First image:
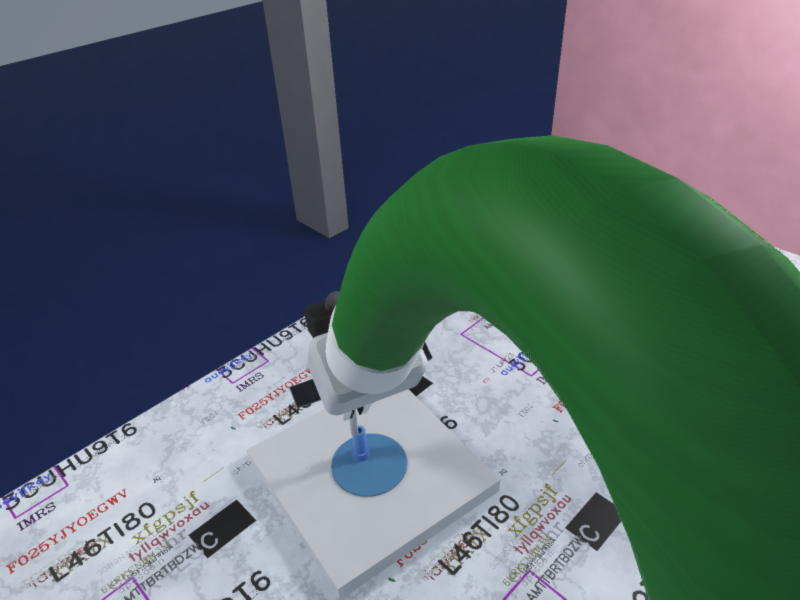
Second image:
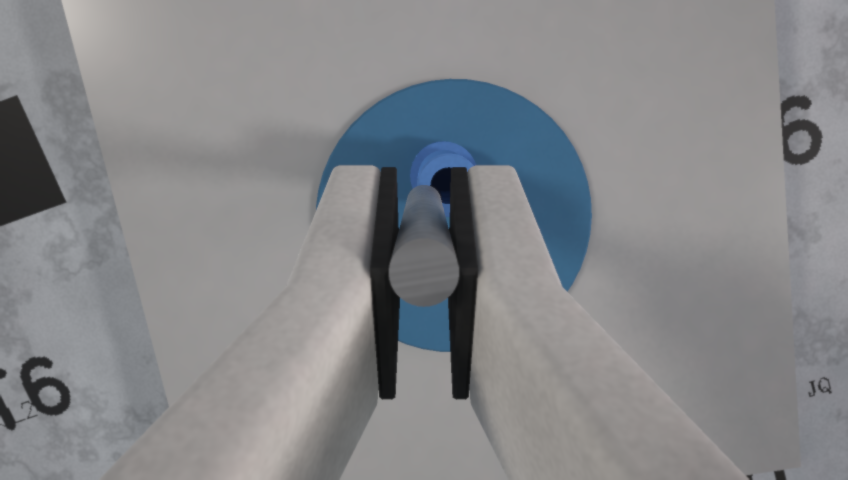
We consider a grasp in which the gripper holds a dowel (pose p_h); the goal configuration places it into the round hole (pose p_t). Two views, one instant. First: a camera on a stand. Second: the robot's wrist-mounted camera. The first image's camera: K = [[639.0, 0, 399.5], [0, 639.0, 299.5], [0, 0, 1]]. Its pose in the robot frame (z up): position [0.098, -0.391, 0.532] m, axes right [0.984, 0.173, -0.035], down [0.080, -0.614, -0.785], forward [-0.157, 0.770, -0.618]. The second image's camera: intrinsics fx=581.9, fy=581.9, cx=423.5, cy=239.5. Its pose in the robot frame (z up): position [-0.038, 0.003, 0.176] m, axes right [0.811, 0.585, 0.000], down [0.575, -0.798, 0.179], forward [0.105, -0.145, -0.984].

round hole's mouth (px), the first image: (358, 430)
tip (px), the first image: (354, 433)
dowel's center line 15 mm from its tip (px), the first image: (353, 423)
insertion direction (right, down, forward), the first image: [0.03, 0.79, 0.62]
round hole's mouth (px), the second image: (448, 185)
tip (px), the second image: (424, 202)
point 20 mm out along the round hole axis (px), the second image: (453, 196)
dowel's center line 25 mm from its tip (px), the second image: (424, 219)
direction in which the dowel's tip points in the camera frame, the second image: [0.00, -0.18, 0.98]
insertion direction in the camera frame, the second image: [0.00, -0.18, 0.98]
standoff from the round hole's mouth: 1 mm
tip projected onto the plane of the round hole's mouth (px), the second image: (424, 201)
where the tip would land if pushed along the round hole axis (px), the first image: (354, 434)
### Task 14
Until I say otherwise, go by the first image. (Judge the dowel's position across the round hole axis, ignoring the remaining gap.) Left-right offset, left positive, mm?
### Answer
4 mm
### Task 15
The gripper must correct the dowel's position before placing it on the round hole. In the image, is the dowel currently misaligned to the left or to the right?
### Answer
To the left
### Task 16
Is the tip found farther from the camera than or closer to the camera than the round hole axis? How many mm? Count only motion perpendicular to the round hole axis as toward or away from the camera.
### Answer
5 mm closer
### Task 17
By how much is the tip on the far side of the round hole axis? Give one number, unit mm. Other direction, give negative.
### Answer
-5
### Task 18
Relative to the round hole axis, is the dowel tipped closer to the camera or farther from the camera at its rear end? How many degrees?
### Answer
0°
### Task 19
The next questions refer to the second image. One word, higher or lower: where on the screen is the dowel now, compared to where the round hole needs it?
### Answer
lower
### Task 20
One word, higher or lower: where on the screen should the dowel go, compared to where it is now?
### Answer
higher
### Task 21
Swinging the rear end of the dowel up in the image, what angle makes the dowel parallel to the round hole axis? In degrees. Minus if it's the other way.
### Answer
0
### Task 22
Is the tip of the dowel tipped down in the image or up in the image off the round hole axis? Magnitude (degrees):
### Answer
0°
